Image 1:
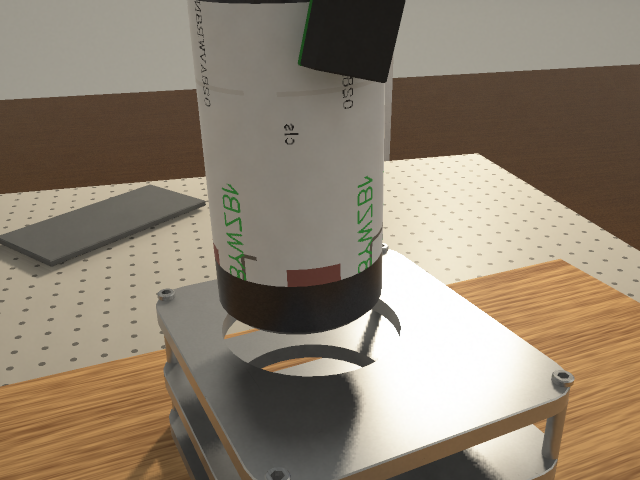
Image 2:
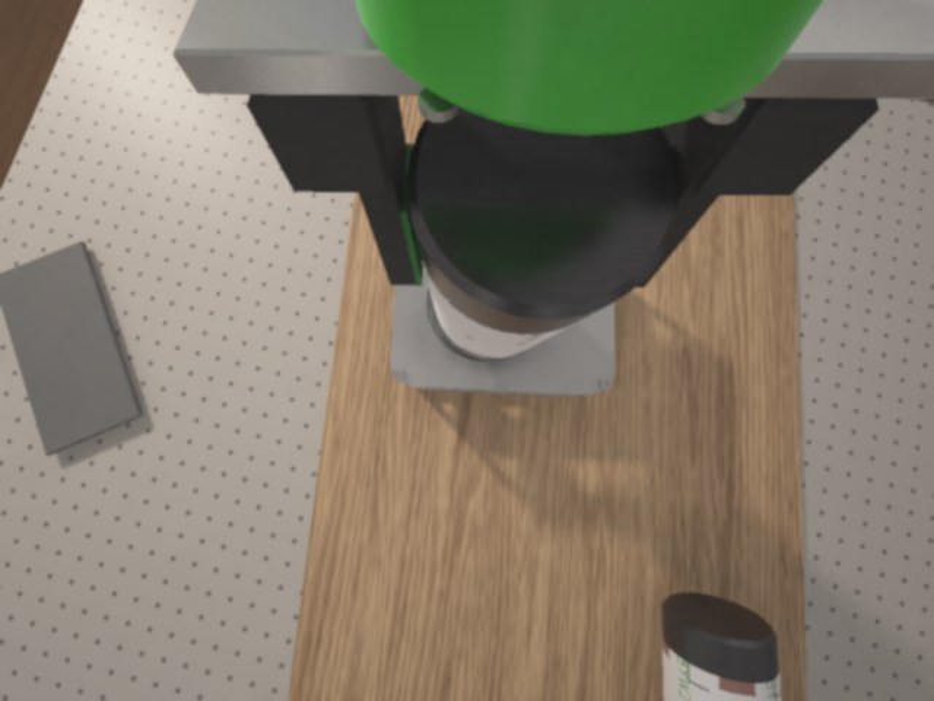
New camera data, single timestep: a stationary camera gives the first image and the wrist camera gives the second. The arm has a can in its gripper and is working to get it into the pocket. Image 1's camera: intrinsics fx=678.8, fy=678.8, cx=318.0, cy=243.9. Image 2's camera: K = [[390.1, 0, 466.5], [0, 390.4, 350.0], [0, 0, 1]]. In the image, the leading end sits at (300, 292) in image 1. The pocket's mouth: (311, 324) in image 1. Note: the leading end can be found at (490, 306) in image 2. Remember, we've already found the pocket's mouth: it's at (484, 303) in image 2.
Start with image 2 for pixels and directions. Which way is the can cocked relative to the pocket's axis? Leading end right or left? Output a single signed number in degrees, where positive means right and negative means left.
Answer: -1.2

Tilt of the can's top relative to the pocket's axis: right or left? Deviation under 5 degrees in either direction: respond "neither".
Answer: neither

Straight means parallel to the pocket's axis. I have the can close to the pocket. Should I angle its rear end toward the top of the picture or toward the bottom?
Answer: Top

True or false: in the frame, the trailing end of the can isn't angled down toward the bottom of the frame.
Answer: False

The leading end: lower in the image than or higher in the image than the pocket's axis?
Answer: lower

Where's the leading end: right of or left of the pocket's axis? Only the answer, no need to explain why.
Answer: right

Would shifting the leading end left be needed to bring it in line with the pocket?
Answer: yes
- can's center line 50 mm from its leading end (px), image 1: (293, 140)
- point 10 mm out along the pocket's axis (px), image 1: (311, 297)
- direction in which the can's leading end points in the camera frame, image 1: [0.03, 0.90, 0.44]
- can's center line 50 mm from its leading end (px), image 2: (504, 275)
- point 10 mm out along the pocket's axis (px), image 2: (485, 298)
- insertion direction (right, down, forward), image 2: [-0.01, 0.13, 0.99]
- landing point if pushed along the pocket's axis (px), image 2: (489, 312)
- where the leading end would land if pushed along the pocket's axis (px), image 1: (301, 331)

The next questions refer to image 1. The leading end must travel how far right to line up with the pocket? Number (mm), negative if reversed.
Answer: 3.4

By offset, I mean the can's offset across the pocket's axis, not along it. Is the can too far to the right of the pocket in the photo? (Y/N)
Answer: N
